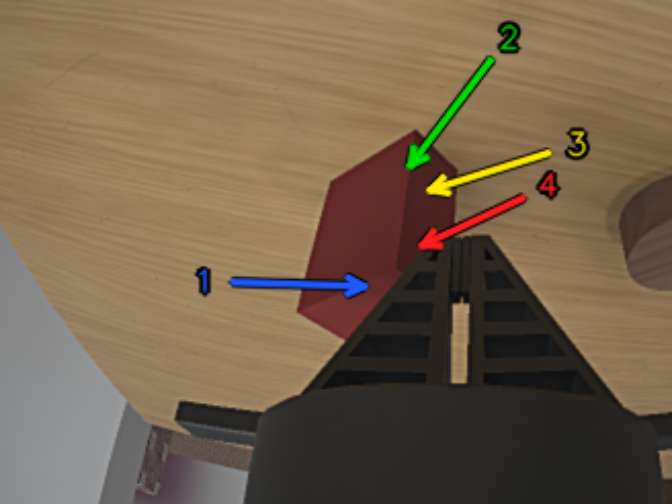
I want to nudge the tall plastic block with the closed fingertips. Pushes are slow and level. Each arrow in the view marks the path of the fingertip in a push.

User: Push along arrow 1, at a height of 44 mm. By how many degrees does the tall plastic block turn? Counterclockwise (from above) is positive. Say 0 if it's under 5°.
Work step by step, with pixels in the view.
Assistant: The push goes from (233, 282) to (363, 286).
In the view, it goes mostly right.
The center of mass is at (381, 236). Projected to the push's height, it's at (377, 260).
The push's line passes below the center of mass.
Pushing right, below the center of mass, turns it counterclockwise.
Answer: 36
